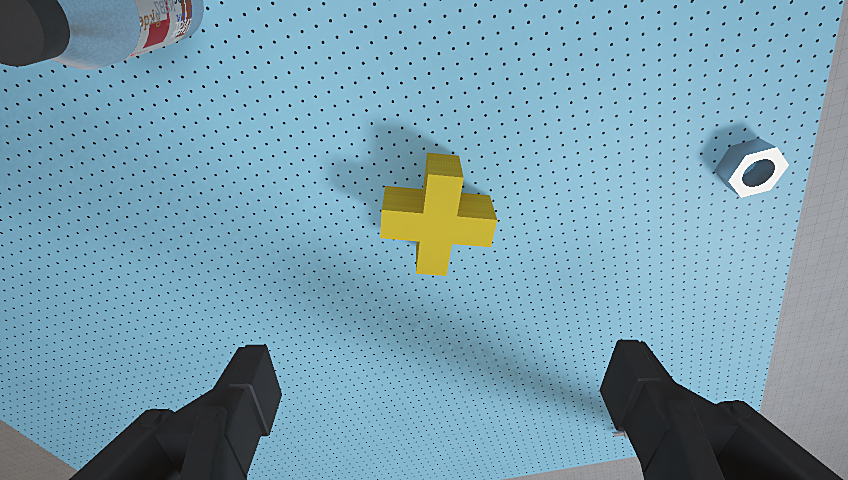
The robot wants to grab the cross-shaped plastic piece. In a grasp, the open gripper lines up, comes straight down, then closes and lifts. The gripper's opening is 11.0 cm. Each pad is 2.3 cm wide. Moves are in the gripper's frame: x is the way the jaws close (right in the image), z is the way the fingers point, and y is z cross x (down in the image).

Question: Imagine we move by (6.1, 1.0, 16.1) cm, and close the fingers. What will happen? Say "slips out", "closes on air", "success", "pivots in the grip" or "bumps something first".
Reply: bumps something first
